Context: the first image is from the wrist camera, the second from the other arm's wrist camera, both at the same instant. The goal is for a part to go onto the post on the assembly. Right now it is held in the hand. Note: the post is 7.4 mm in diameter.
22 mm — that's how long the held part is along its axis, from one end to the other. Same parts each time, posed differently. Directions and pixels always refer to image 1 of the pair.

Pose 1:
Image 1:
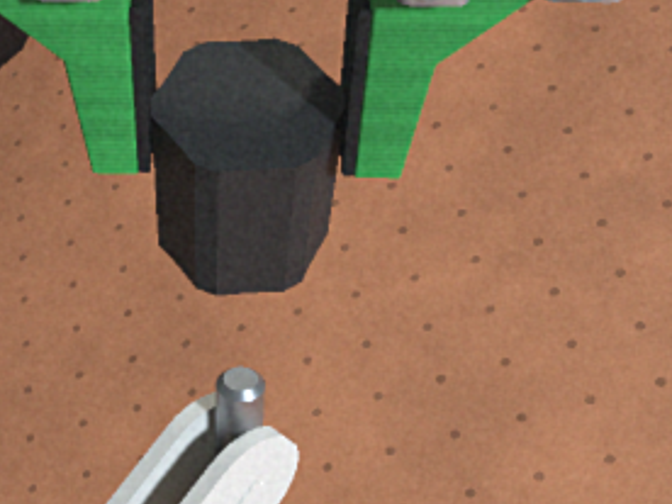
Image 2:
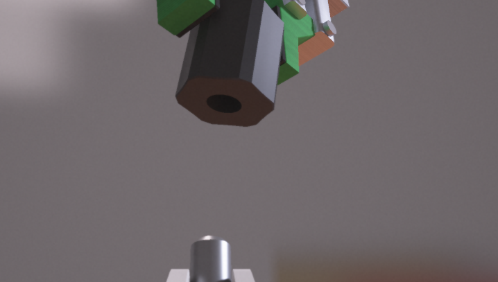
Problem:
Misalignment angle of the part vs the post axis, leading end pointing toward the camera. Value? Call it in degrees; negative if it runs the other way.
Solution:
-12
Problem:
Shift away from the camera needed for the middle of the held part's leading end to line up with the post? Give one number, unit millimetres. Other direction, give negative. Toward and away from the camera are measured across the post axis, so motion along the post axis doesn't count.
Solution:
+4.3
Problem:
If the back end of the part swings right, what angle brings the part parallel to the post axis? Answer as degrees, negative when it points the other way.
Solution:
-1
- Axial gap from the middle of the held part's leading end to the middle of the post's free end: 30.2 mm

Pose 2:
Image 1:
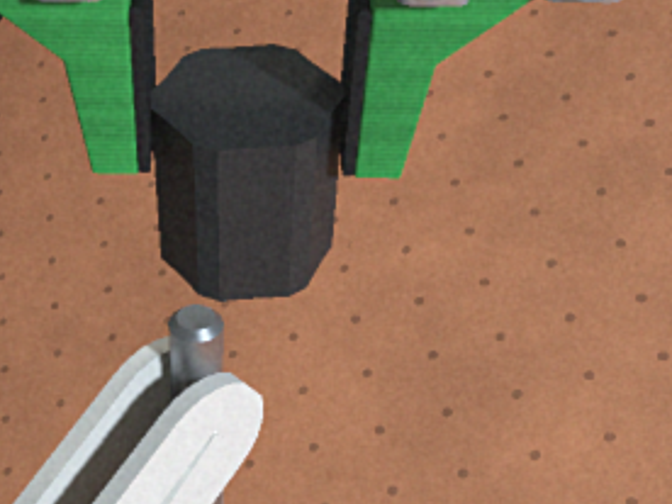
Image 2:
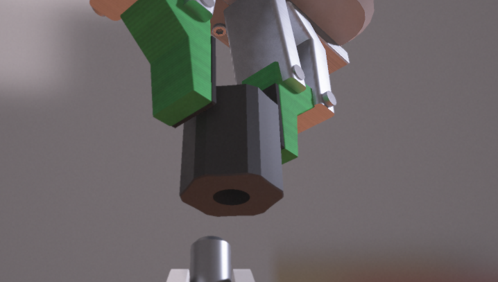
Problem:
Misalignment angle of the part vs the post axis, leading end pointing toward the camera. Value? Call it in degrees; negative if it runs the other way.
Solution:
-2
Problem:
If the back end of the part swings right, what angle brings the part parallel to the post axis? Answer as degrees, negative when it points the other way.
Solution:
+1
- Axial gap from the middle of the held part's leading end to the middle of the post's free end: 11.7 mm

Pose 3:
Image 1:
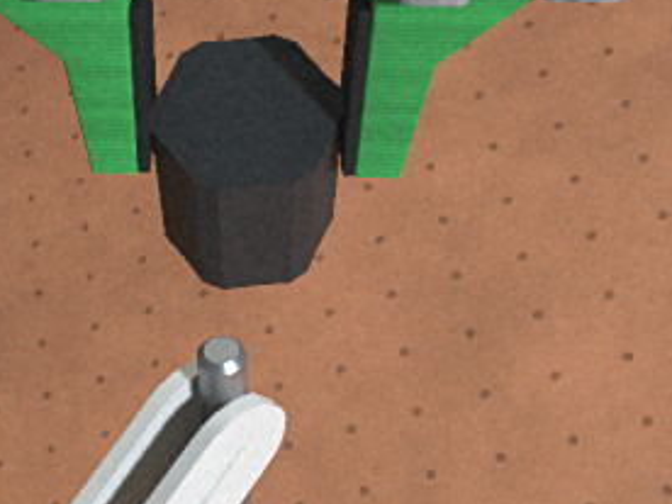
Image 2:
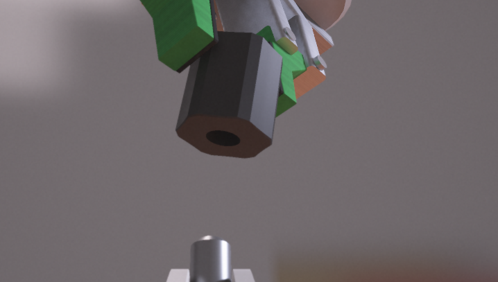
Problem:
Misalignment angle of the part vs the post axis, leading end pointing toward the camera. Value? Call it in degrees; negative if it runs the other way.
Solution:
-13
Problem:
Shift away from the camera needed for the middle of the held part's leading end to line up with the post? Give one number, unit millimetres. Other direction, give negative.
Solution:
-0.2
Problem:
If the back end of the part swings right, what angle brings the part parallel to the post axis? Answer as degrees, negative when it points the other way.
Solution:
0
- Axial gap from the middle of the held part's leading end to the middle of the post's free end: 25.6 mm

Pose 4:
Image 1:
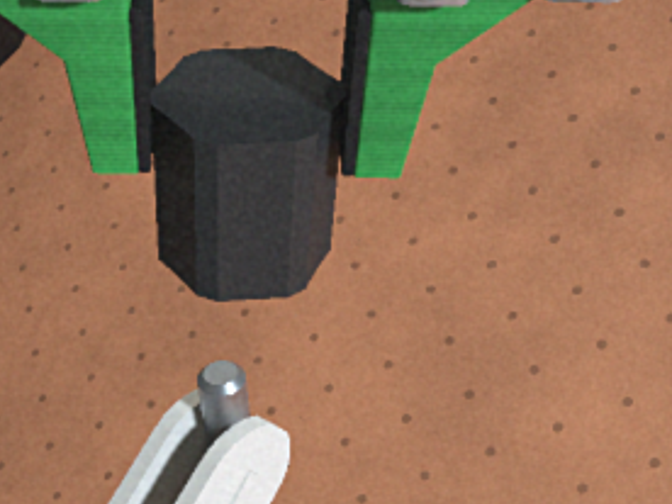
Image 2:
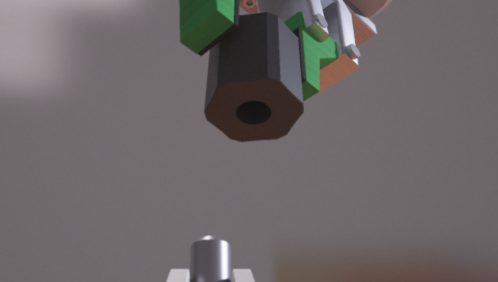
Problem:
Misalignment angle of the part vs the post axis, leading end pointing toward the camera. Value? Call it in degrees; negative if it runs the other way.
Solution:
+1
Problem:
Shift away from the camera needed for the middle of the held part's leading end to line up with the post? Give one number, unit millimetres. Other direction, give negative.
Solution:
+7.9
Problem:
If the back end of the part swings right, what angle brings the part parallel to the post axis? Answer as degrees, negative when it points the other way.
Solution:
-6
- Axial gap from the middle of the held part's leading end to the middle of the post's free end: 29.0 mm

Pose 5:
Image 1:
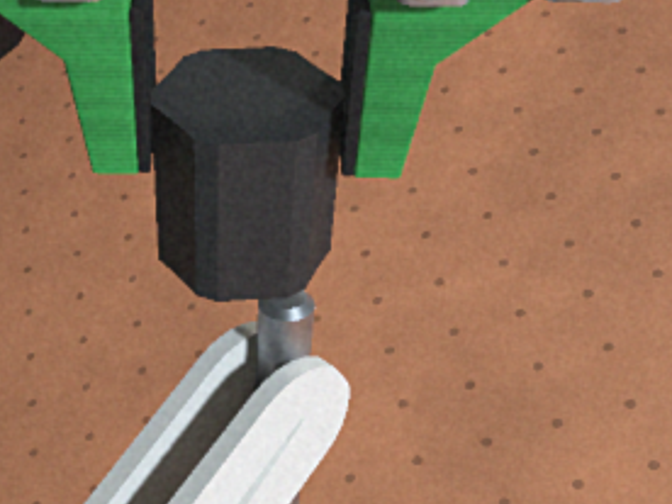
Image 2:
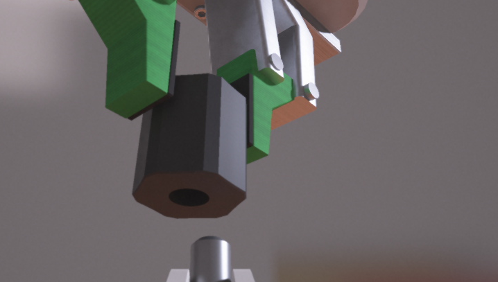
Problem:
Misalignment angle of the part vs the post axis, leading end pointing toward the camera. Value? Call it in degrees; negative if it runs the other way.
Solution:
-3
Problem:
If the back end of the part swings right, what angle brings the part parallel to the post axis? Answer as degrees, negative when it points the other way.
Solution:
0
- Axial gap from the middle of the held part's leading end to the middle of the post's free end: 7.1 mm
